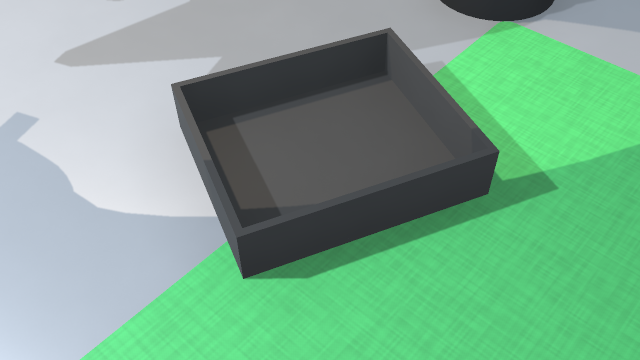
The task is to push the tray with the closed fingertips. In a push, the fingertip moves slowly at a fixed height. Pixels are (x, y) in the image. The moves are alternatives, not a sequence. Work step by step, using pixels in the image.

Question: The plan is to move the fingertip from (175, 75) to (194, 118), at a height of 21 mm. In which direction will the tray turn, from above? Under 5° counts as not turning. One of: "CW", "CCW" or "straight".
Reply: Center of mass: (326, 145)
Looking along the push, its line passes 61 mm right of the center of mass.
Pushing on the right turns it counterclockwise.
Answer: CCW

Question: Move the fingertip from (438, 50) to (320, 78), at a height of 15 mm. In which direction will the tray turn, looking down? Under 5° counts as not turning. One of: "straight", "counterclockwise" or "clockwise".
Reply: Center of mass: (326, 145)
Looking along the push, its line passes 50 mm right of the center of mass.
Pushing on the right turns it counterclockwise.
Answer: counterclockwise

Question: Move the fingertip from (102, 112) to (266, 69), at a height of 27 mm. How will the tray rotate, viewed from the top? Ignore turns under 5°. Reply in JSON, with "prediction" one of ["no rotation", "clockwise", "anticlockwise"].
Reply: Center of mass: (326, 145)
Looking along the push, its line passes 55 mm left of the center of mass.
Pushing on the left turns it clockwise.
Answer: {"prediction": "clockwise"}

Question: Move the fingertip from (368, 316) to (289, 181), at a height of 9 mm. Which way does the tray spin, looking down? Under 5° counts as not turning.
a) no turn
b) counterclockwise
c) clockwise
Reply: Center of mass: (326, 145)
Looking along the push, its line passes 27 mm left of the center of mass.
Pushing on the left turns it clockwise.
Answer: c

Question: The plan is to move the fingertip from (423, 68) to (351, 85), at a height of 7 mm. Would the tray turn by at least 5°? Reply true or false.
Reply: Center of mass: (326, 145)
Looking along the push, its line passes 46 mm right of the center of mass.
Pushing on the right turns it counterclockwise.
Answer: true
